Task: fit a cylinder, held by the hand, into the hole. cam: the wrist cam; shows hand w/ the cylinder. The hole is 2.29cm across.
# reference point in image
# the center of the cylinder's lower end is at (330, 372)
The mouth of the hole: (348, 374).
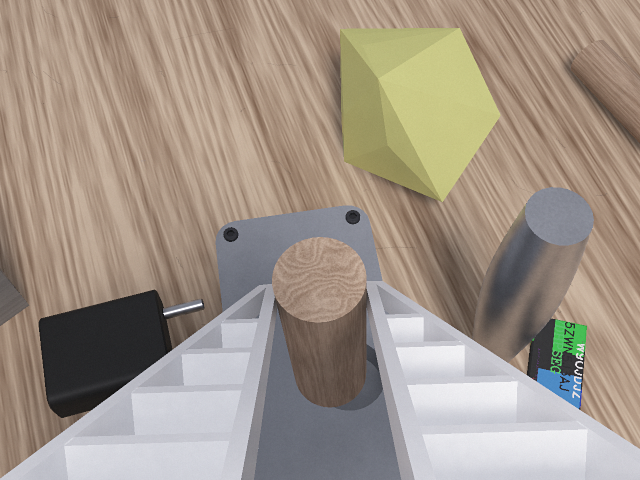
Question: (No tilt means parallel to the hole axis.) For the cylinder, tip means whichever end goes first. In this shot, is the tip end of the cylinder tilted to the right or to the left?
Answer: It's tilted to the right.
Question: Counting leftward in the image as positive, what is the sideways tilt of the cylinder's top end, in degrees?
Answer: 2°
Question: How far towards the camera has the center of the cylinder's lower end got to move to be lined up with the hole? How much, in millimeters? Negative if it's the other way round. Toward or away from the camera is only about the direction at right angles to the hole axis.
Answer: -13.9
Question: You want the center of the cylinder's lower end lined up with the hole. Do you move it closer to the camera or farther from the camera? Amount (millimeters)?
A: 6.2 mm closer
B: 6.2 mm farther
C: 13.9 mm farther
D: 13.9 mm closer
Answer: C
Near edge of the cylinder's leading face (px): (329, 407)
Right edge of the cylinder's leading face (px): (366, 372)
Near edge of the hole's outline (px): (348, 410)
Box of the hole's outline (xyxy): [311, 339, 385, 410]
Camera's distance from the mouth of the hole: 24.2 cm
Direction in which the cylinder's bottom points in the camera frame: [0.05, 0.48, 0.87]
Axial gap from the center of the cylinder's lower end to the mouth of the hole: 41.5 mm
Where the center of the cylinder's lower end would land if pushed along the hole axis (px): (330, 417)
